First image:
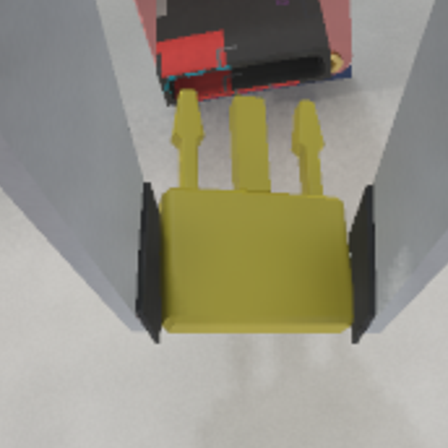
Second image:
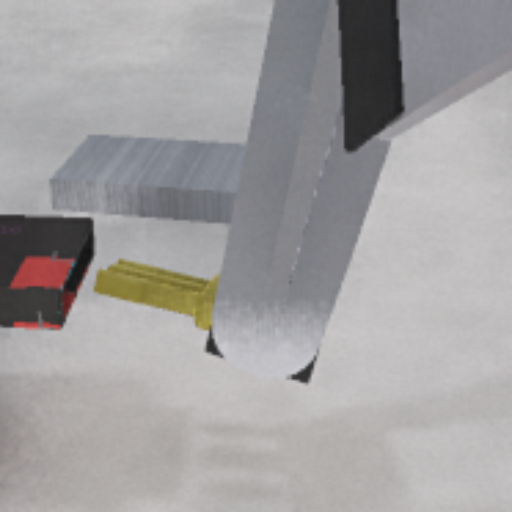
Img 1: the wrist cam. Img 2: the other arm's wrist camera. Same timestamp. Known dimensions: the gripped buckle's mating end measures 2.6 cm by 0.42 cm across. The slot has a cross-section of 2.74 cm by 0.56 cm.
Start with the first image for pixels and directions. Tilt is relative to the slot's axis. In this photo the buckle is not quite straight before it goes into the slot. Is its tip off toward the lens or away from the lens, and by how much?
Toward the lens, 11°

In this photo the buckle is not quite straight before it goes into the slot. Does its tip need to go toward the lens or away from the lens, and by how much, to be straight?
Away from the lens, 11°

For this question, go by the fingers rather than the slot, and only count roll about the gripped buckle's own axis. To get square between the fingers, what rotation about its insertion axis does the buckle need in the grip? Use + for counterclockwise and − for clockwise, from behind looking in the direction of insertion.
15°

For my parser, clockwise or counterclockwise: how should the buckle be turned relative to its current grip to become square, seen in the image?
counterclockwise

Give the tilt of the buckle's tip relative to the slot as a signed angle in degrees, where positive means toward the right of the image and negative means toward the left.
+3°

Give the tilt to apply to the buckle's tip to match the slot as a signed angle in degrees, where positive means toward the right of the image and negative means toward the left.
-3°

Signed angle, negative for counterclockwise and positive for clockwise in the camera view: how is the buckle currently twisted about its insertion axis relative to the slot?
22°

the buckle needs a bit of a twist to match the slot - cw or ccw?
ccw
